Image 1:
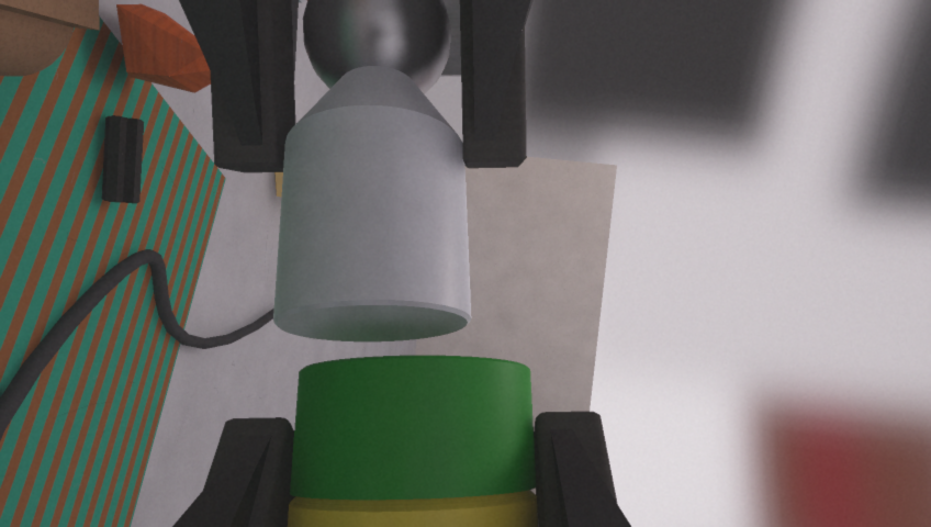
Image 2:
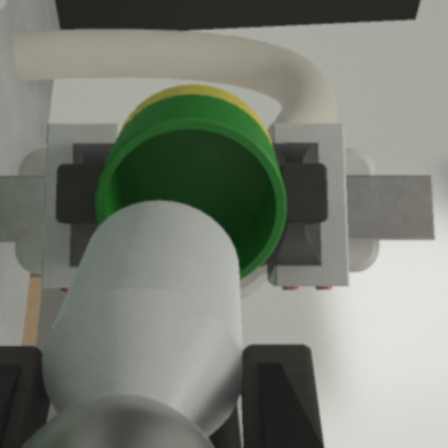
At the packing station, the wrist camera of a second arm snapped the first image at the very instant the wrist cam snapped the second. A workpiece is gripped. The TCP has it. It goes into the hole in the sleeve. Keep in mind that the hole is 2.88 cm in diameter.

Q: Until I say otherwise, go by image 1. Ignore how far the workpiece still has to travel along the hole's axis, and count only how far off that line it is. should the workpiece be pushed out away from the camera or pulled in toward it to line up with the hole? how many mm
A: pushed out away from the camera, 7.7 mm
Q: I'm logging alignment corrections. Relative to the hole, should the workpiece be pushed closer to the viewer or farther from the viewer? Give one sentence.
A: It should be pushed farther from the viewer.
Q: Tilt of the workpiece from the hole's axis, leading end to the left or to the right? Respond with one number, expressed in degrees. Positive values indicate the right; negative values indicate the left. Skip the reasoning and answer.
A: +1
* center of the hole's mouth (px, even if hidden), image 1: (416, 371)
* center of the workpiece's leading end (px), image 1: (374, 326)
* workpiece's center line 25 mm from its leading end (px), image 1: (376, 156)
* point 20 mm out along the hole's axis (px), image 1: (418, 238)
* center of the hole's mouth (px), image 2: (191, 210)
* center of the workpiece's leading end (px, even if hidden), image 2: (161, 269)
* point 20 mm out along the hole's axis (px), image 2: (186, 273)
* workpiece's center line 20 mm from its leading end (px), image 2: (147, 347)
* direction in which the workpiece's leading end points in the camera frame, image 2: [0.01, -0.35, 0.94]
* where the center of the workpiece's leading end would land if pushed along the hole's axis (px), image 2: (164, 254)
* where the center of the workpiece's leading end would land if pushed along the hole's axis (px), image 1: (373, 364)
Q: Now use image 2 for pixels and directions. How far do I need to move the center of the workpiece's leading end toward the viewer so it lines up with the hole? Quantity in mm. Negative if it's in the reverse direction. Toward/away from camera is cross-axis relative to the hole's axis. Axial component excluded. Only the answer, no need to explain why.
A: +8.9
